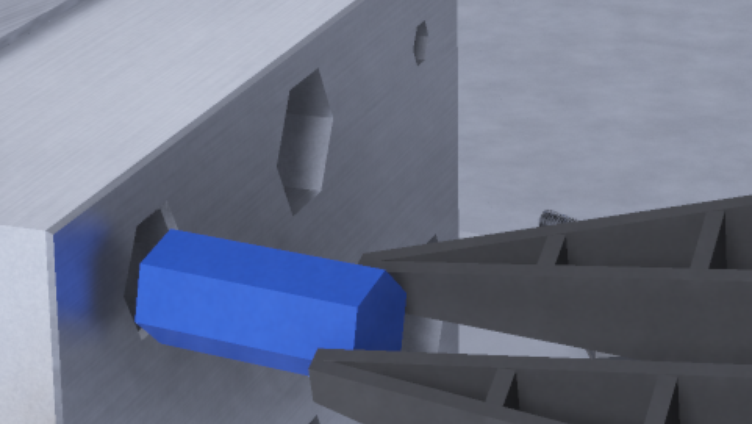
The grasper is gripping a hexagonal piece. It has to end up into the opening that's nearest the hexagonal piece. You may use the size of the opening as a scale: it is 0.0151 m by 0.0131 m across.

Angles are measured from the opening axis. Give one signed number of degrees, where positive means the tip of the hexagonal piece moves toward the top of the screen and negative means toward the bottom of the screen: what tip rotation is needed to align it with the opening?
-3
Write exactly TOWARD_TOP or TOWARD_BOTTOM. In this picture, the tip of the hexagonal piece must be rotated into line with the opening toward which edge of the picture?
TOWARD_BOTTOM
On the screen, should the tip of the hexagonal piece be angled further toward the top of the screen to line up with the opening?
No
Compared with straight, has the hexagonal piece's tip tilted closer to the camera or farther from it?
Farther from the camera.
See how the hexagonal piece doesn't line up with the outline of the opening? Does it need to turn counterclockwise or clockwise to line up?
clockwise
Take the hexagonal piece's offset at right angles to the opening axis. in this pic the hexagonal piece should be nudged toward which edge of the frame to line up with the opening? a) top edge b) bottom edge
a
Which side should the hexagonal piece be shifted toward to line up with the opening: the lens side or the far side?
the far side
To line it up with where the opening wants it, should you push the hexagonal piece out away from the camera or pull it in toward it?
Push out
